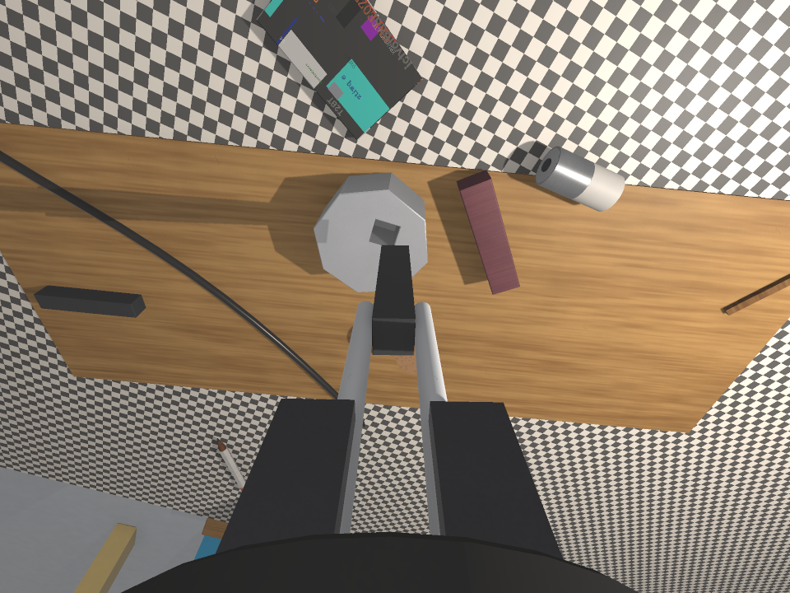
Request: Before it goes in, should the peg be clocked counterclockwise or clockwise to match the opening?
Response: clockwise
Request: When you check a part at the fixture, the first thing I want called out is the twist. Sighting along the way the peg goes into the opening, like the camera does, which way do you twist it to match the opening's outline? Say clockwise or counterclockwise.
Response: clockwise
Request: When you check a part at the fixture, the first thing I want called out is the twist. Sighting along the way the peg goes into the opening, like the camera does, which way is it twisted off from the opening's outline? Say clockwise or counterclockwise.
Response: counterclockwise
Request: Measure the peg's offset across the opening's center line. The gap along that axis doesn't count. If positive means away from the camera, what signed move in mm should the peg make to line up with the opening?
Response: +7.2 mm
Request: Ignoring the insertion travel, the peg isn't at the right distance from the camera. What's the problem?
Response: It's too close to the camera.
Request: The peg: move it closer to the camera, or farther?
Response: Farther
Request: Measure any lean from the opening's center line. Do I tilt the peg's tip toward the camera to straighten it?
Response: Yes.
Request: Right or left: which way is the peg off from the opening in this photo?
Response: It's off to the right.
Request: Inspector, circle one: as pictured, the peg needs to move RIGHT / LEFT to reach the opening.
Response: Left
